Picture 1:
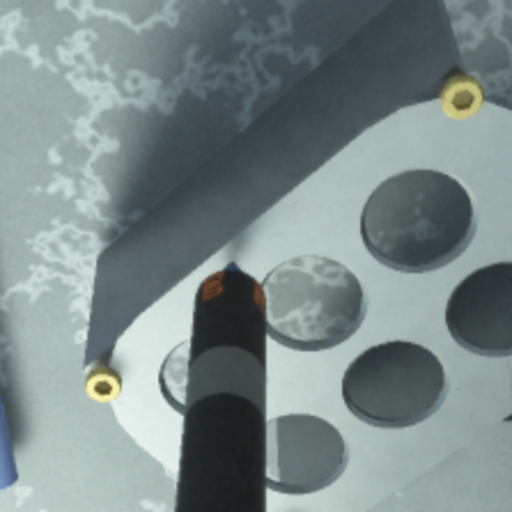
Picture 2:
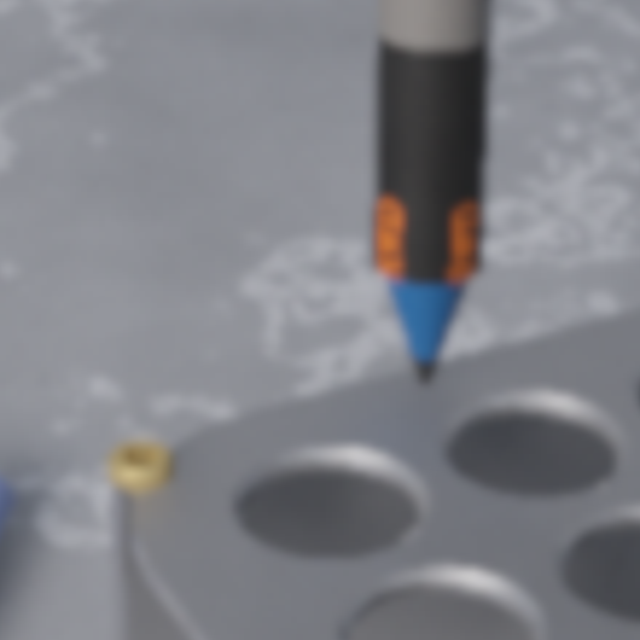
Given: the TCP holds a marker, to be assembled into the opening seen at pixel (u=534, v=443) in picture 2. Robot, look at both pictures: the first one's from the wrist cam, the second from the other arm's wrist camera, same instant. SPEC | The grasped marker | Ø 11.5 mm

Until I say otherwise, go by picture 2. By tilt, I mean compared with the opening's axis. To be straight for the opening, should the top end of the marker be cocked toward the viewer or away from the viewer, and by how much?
Toward the viewer, 6°

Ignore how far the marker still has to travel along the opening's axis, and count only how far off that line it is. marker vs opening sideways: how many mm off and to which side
11.7 mm, left

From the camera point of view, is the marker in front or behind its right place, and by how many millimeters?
Behind, 10.6 mm
